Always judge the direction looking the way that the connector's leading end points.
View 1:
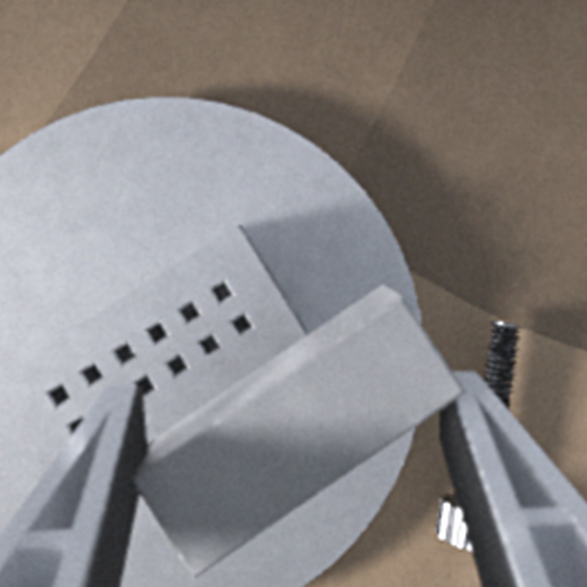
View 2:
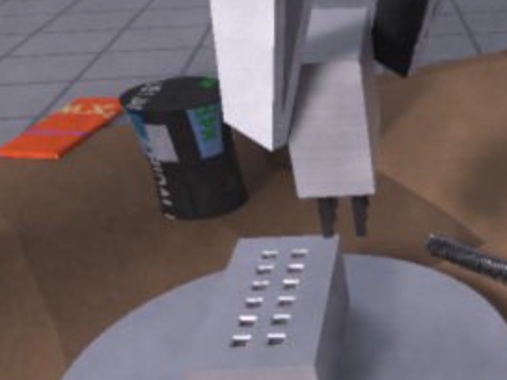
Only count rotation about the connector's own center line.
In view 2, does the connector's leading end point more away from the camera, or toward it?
Away
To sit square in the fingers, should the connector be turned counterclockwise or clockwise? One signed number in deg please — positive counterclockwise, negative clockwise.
-31.3
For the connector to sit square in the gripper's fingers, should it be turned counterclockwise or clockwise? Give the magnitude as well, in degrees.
Clockwise, 31.3°
